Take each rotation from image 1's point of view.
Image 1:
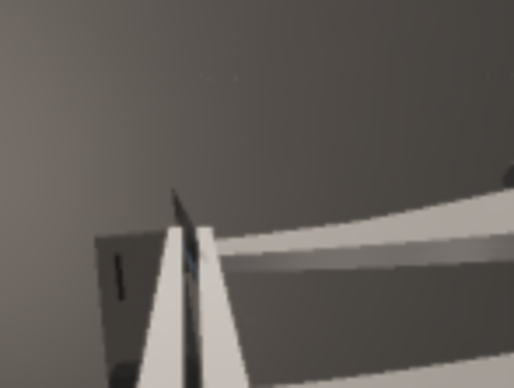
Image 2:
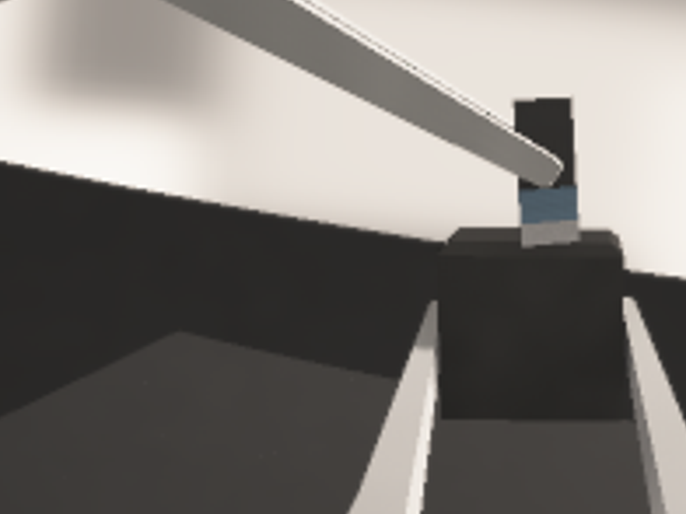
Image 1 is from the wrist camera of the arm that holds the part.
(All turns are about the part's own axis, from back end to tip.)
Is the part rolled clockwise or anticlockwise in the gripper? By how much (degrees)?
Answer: 24° anticlockwise
